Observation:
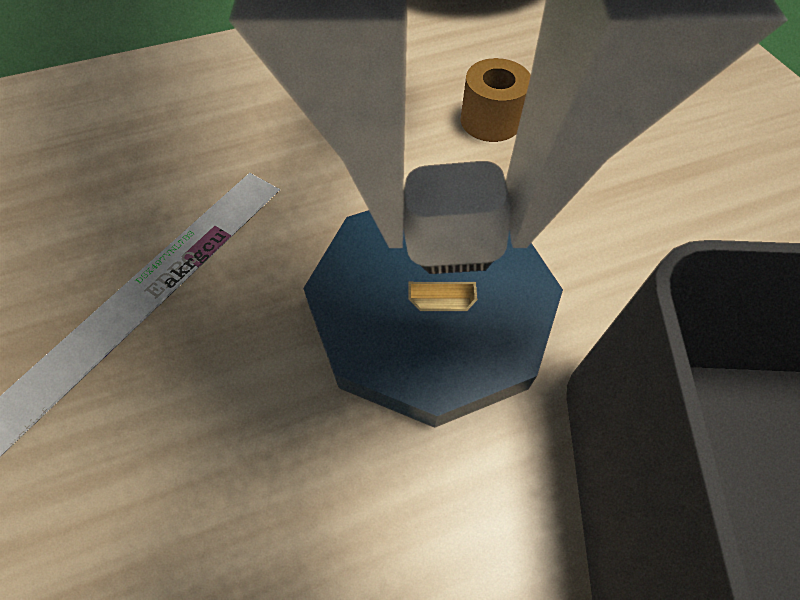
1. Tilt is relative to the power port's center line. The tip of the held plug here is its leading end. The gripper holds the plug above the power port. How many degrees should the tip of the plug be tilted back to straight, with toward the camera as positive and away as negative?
+6°

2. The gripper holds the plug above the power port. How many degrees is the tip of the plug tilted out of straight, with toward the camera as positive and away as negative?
-6°

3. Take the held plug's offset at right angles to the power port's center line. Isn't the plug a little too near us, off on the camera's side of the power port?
Yes

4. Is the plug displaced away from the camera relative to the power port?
No

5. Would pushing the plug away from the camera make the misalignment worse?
No

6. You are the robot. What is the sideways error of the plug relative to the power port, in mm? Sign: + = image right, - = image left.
+2.0 mm

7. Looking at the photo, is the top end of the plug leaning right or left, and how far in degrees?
Left, 6°

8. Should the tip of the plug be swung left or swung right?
It should be swung left.

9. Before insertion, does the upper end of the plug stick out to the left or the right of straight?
left
